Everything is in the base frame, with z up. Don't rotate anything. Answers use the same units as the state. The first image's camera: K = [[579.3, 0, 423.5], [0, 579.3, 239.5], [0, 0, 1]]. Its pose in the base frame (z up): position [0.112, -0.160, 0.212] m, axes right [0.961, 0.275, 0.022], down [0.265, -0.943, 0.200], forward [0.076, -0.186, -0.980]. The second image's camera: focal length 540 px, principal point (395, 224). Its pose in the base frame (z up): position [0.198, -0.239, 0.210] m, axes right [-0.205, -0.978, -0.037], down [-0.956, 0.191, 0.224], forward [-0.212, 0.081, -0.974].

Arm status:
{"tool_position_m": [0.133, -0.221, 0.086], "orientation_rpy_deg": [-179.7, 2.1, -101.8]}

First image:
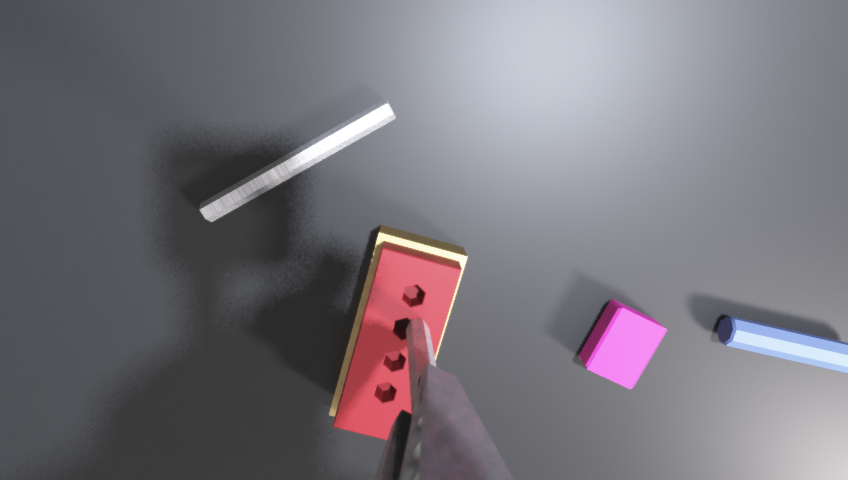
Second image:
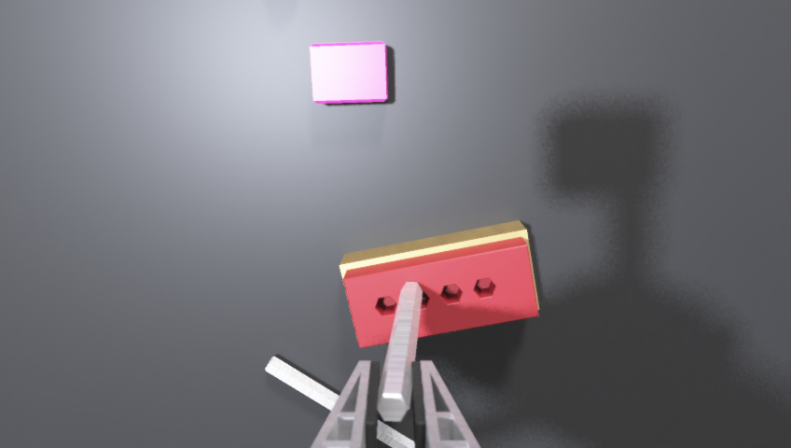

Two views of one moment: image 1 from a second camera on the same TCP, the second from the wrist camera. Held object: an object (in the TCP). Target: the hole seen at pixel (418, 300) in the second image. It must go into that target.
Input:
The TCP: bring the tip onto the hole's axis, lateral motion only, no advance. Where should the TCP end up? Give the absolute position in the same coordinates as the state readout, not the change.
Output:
[0.129, -0.223, 0.086]

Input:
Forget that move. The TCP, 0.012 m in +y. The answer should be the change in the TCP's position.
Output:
[0.000, 0.012, 0.000]
